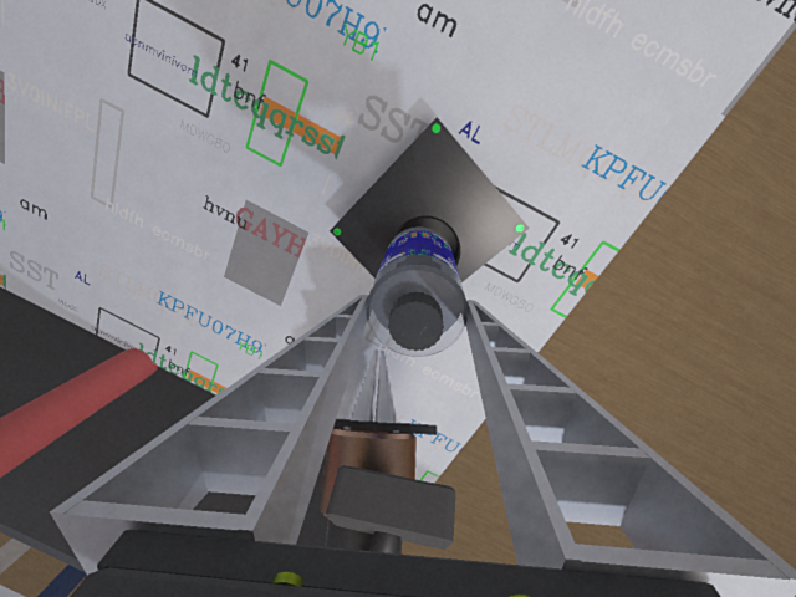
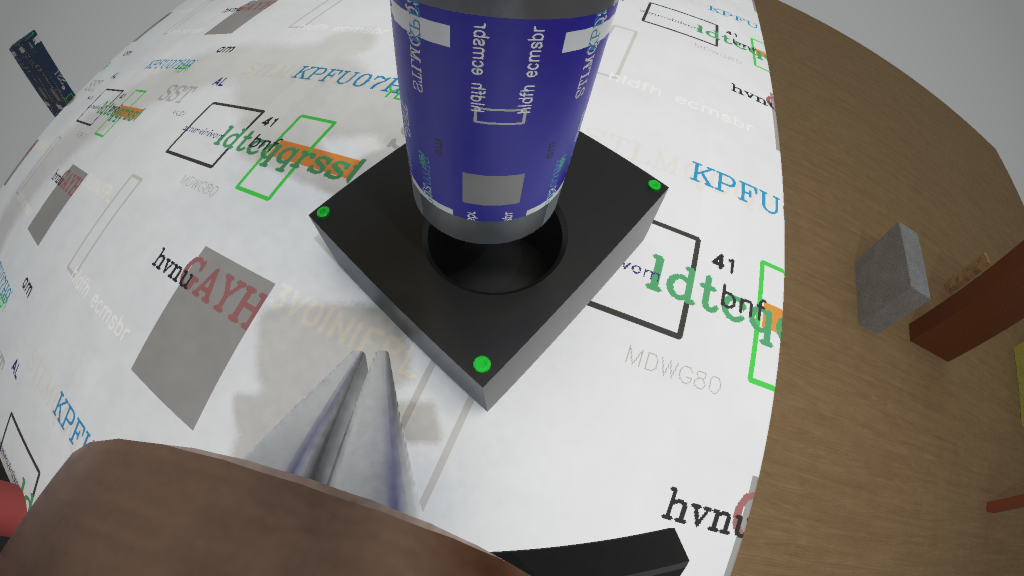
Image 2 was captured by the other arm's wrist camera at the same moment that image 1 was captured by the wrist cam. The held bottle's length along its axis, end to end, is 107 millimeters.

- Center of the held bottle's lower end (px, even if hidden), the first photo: (419, 259)
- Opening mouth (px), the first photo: (425, 251)
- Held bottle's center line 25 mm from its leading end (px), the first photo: (418, 270)
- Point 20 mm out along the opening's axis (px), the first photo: (423, 257)
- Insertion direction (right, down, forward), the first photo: [0.14, -0.34, 0.93]
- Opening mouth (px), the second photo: (494, 229)
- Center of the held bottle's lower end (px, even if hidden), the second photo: (486, 185)
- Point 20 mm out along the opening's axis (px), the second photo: (494, 196)
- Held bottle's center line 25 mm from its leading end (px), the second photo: (490, 132)
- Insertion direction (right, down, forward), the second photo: [-0.02, 0.47, 0.88]
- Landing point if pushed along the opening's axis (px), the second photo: (488, 230)
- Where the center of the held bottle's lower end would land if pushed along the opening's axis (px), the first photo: (421, 252)
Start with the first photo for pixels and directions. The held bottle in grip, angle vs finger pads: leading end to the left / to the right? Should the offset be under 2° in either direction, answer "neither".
neither
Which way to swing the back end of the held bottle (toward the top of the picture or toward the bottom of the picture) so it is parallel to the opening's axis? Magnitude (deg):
3° up
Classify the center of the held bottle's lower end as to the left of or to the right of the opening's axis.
Left
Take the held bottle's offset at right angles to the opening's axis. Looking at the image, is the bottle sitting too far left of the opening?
Yes
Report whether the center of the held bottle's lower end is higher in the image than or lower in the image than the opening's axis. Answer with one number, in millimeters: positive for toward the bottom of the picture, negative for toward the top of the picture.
0.5
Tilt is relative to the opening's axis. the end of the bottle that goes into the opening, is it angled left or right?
left
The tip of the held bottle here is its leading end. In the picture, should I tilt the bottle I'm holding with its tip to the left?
No
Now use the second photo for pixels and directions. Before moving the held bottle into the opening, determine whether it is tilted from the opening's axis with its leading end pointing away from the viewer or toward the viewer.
Away
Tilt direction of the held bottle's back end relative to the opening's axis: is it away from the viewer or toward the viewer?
Toward
